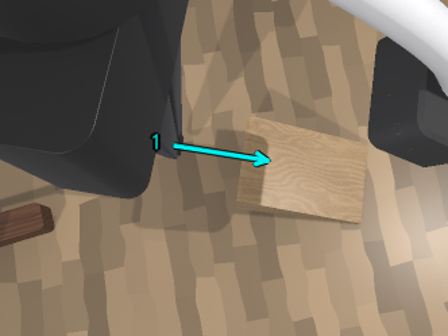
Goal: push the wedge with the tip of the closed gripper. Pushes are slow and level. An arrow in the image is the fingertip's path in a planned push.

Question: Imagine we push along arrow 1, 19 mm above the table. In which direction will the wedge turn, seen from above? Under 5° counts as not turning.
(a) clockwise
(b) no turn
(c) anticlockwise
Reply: b
